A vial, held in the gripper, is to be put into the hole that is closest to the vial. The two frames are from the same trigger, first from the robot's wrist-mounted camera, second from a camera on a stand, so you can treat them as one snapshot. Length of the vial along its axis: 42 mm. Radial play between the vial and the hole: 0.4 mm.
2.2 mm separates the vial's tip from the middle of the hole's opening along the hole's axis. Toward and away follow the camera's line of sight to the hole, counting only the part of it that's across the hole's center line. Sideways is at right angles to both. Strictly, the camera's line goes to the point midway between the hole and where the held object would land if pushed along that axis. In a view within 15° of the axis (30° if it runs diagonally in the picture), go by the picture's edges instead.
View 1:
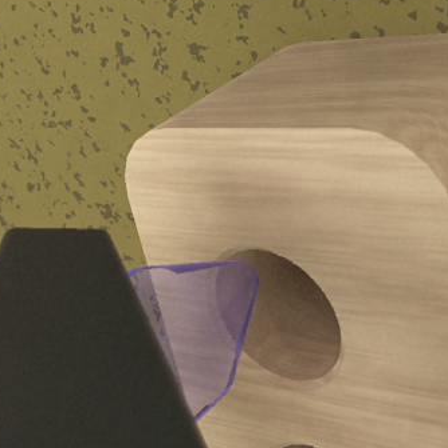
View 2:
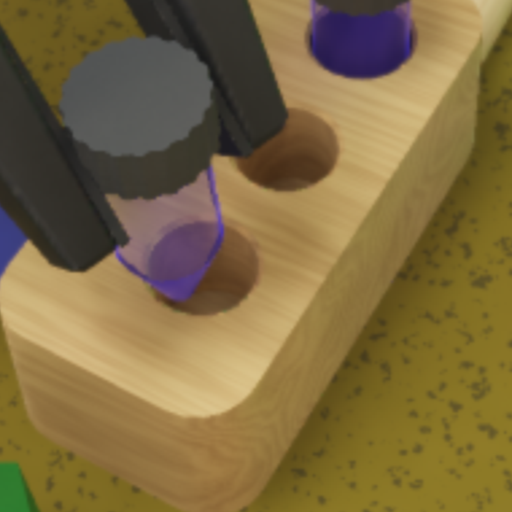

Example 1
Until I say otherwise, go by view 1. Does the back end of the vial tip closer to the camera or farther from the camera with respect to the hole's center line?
closer

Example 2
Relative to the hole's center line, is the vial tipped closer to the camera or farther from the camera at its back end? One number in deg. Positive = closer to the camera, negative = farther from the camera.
3.0

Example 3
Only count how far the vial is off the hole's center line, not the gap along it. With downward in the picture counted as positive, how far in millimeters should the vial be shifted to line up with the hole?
+5 mm
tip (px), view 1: [243, 275]
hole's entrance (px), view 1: [271, 319]
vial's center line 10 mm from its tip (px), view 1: [190, 319]
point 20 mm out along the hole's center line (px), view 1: [158, 420]
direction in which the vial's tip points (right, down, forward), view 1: [0.65, -0.29, 0.70]
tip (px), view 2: [180, 289]
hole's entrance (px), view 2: [202, 264]
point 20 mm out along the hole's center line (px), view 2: [192, 178]
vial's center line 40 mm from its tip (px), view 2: [138, 107]
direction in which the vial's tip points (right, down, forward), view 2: [0.16, 0.65, 0.74]
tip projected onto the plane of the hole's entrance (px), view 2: [181, 298]
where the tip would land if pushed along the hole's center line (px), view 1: [255, 266]

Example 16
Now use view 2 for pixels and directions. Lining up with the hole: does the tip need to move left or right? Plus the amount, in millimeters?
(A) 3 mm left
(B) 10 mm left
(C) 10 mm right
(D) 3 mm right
D

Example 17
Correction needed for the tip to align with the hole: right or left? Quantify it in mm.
right, 3 mm
